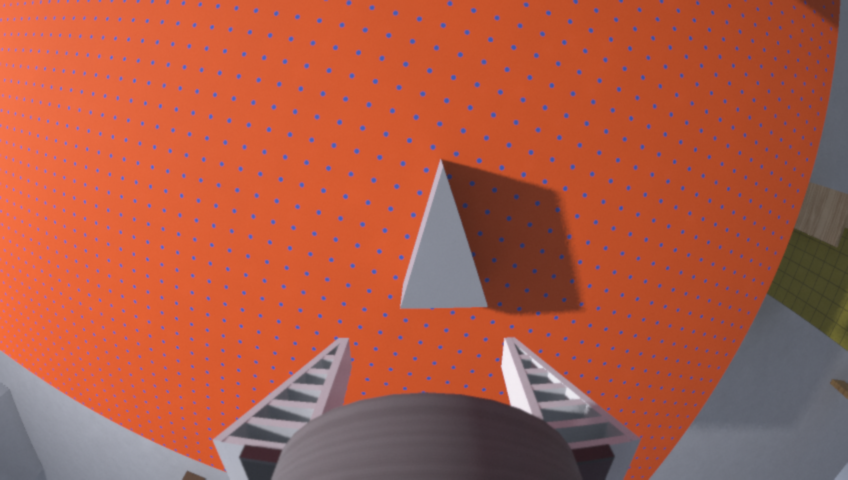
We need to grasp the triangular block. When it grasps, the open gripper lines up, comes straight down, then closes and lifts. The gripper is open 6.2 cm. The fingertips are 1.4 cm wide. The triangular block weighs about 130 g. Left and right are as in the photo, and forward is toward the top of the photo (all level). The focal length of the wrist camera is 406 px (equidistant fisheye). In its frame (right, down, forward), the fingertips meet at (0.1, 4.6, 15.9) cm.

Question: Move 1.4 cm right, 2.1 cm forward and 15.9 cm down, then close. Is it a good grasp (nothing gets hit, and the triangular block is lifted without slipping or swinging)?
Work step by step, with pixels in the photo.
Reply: Open fingertips: (403, 209) and (486, 209)
Their height above the table: 0.8 cm
Way in: clear.
The fingers overlap it by 3.5 cm from their tips.
Width at the pads: 2.8 cm
Once gripped, the pads press on it about 15° from head-on.
Weight: about 130 g
Center of mass: (442, 253), 3.0 cm horizontally from the middle of where it's gripped
The pads can hold that.
Answer: Yes.

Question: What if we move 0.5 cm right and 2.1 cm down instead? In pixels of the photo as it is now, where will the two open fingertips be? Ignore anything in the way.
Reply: (368, 327) and (505, 326)

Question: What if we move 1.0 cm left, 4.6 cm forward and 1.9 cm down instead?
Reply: (325, 229) and (478, 228)

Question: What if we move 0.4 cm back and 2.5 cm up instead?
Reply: (340, 400) and (513, 399)

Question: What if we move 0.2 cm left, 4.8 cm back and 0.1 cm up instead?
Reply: (355, 435) and (488, 436)
